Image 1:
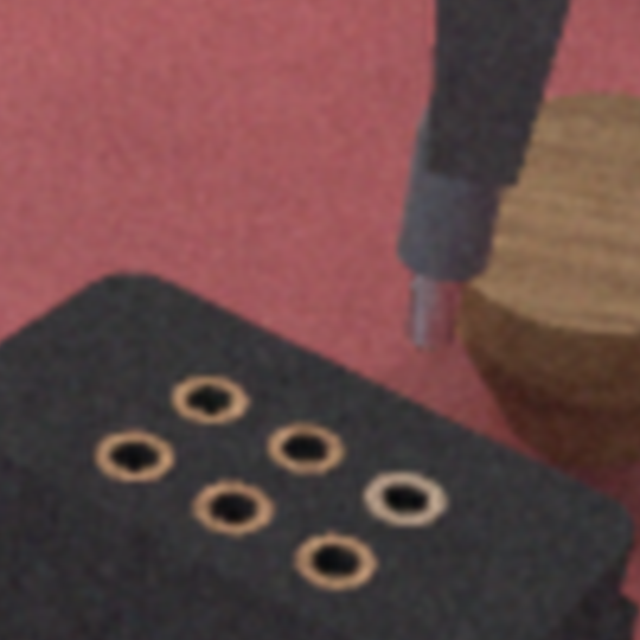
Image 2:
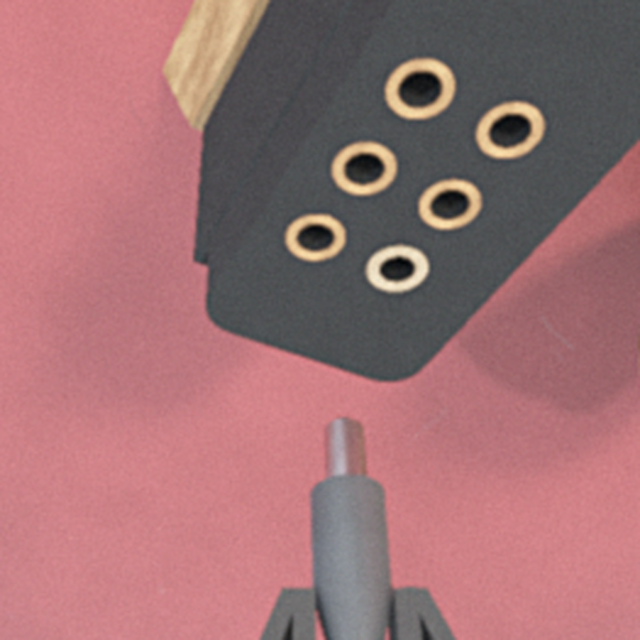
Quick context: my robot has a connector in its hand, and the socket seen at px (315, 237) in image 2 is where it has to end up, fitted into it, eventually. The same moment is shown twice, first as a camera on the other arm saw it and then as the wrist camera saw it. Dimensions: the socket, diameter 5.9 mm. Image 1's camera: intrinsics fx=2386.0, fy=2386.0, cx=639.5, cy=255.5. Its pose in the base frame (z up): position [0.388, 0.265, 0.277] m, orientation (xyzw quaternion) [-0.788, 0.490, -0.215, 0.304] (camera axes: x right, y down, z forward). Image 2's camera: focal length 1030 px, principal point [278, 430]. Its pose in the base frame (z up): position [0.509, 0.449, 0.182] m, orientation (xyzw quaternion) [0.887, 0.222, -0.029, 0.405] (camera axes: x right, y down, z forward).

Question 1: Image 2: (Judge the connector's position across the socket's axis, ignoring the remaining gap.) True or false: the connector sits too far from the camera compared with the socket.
True

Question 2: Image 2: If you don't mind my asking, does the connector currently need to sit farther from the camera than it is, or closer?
closer

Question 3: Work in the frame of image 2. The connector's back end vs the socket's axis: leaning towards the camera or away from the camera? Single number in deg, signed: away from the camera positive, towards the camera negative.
1

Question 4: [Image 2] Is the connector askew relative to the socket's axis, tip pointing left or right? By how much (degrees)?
0 degrees

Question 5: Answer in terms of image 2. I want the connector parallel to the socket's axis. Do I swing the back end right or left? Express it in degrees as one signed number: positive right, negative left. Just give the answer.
0
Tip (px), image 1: [427, 339]
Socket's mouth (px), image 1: [335, 561]
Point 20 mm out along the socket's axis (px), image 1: [353, 421]
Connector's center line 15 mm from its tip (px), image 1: [448, 223]
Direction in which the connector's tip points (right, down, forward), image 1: [-0.19, 0.82, 0.53]
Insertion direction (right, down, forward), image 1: [-0.17, 0.82, 0.54]
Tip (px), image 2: [343, 425]
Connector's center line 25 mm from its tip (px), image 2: [352, 593]
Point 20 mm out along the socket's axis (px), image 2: [318, 339]
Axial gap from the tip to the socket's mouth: 30 mm
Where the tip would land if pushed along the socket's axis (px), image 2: [336, 269]
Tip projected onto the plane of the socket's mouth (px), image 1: [395, 550]

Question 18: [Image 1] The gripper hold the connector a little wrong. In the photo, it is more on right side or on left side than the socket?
Right side
